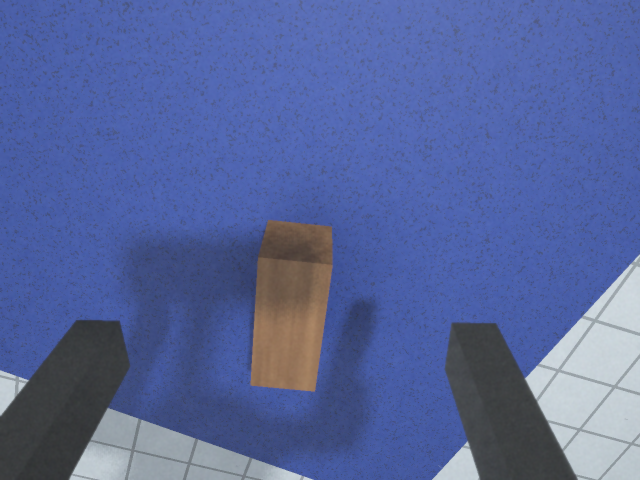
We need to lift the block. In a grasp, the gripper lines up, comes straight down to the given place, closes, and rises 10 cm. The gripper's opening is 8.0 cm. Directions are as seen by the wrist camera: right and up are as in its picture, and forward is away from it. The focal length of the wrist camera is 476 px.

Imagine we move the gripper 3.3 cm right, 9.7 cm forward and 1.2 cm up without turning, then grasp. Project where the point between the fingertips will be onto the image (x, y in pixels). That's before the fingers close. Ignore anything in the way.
(374, 270)

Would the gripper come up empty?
Yes.
